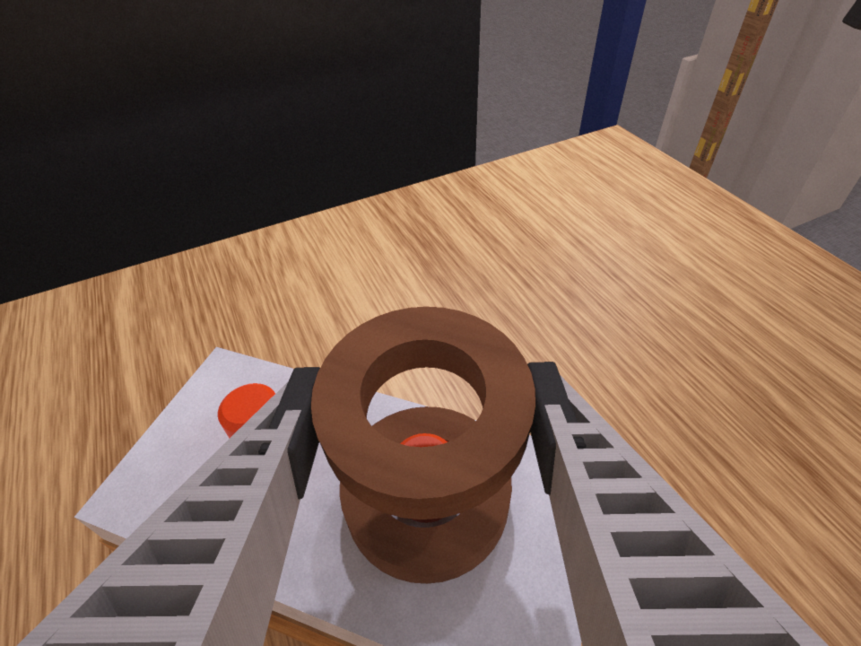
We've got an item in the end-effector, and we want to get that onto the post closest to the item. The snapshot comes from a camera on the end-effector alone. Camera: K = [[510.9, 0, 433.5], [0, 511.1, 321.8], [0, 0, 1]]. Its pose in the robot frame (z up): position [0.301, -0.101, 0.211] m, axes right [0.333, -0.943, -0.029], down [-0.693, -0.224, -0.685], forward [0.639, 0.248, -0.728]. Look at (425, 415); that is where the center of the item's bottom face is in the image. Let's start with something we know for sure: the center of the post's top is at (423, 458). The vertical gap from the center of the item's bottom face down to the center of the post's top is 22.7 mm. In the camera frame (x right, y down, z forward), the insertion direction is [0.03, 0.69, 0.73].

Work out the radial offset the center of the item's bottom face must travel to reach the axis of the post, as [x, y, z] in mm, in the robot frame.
[-0.1, 1.4, 0.0]
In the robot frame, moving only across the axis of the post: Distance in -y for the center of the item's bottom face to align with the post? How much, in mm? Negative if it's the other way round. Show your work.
Move right ≈ -1.3 mm, along [0.41, -0.91, 0.00]
Move away from the camera ≈ 0.5 mm, along [0.91, 0.41, 0.00]
y: -1.3 × -0.91 + 0.5 × 0.41 = 1.4 mm
Answer: -1.4
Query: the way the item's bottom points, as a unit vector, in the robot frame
[0.05, 0.02, -1.00]
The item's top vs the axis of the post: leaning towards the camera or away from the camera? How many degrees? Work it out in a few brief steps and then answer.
Bottom at (425, 415)
10 mm back along its center line: (423, 394)
If it were straight, that would be at (423, 392)
The difference has a component of 1.8 px towards the camera
At about 3.45 px/mm, that's 1.8 / 3.45 = 0.5 mm
Its top leans asin(0.5 / 10) = 3° that way, so its bottom points away from the camera
Answer: 3 deg towards
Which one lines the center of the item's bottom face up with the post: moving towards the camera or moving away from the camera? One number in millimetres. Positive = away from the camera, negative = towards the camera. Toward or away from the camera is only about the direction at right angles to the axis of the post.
+0.5
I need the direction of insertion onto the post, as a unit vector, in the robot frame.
[0.00, 0.00, -1.00]
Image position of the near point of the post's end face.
(425, 482)
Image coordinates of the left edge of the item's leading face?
(321, 424)
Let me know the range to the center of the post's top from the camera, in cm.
15.1 cm
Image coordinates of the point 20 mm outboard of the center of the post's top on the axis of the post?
(420, 420)
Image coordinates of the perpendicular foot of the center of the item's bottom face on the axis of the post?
(419, 414)
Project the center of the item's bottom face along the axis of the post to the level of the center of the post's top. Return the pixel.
(428, 459)
